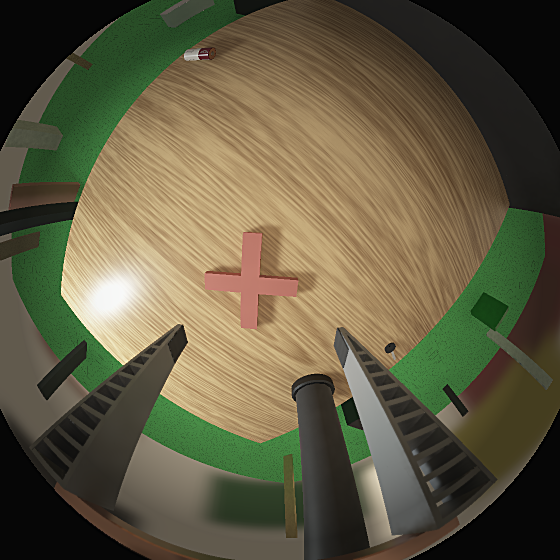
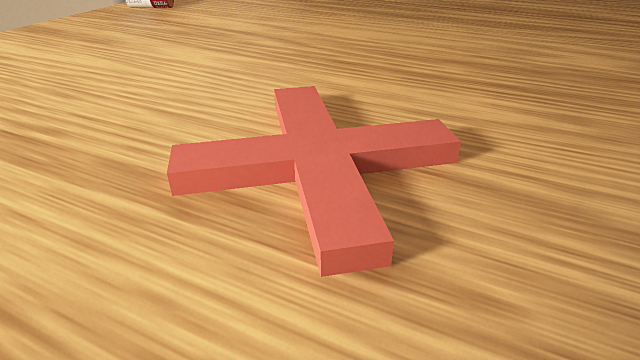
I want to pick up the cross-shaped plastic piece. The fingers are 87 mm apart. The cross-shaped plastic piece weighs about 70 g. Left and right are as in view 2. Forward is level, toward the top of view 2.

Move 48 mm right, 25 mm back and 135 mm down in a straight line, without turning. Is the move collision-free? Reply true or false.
true
